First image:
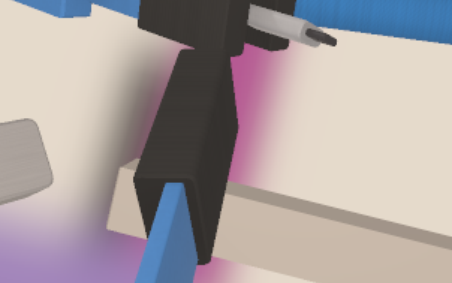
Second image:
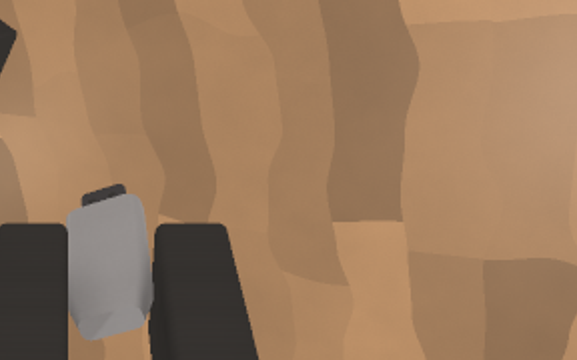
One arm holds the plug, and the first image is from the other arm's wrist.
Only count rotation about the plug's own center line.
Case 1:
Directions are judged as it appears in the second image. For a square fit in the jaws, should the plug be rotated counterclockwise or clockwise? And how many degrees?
Clockwise, 20.3°
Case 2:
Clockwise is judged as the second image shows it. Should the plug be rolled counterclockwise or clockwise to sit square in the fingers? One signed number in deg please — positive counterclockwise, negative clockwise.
-20.3
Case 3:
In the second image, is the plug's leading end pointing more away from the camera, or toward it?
Away
